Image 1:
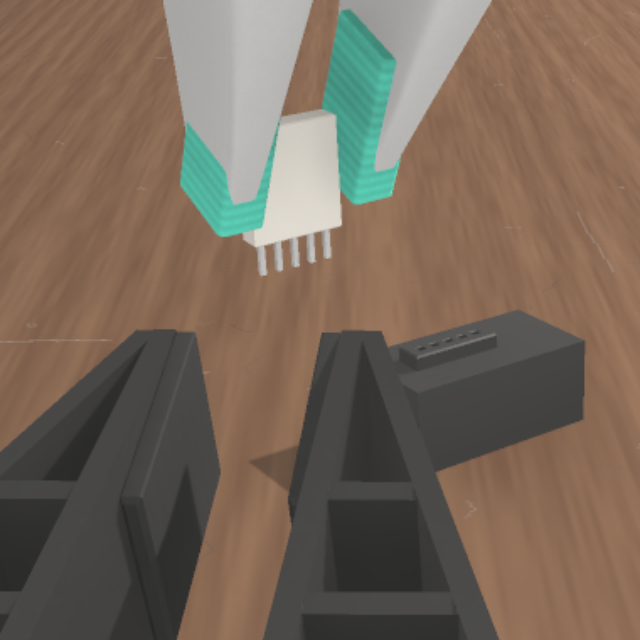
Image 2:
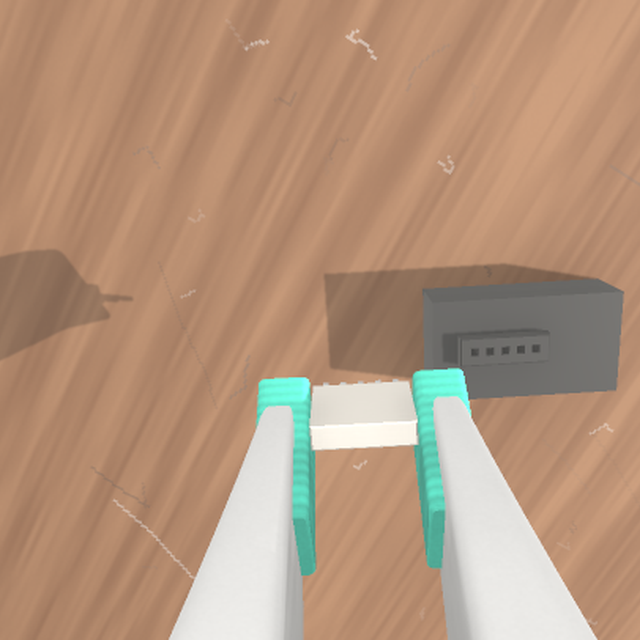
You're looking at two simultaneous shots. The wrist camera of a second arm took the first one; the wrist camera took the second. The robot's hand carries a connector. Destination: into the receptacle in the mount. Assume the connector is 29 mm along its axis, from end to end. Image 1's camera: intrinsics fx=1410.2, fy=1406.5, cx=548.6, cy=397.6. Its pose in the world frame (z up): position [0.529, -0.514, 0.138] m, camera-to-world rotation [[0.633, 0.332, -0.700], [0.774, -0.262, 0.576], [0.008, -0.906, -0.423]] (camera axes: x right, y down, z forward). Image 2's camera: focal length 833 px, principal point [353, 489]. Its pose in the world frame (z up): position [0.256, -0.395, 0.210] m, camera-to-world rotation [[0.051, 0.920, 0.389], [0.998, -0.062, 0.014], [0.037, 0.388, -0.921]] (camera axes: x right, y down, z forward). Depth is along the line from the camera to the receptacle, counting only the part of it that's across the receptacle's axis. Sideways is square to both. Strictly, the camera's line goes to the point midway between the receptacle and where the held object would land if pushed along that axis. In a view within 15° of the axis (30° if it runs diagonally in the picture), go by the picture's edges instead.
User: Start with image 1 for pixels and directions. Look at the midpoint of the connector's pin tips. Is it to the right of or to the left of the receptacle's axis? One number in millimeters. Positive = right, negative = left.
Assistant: -29.6
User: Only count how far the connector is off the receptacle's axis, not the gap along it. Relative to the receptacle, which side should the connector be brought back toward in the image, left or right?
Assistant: Right
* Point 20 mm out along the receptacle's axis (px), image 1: [446, 250]
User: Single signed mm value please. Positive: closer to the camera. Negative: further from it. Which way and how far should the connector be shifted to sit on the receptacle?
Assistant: -17.3
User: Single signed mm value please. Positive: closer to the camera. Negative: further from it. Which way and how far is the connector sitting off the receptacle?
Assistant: 17.3
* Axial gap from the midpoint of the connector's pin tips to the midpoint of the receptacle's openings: 23.9 mm
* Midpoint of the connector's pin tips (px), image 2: [360, 383]
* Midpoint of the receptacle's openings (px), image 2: [505, 350]
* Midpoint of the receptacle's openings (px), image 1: [448, 340]
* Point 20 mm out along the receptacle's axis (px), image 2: [525, 373]
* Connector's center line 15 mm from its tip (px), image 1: [290, 191]
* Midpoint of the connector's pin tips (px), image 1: [295, 265]
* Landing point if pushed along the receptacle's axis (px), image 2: [355, 355]
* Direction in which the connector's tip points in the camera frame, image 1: [-0.02, 0.88, 0.47]
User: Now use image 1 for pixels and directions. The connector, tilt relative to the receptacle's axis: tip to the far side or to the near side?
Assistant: Far side
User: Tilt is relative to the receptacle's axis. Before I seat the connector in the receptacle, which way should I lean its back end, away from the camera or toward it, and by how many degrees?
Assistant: Away from the camera, by 3 degrees.
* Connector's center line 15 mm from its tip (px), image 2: [362, 409]
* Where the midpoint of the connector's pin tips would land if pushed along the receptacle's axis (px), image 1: [303, 380]
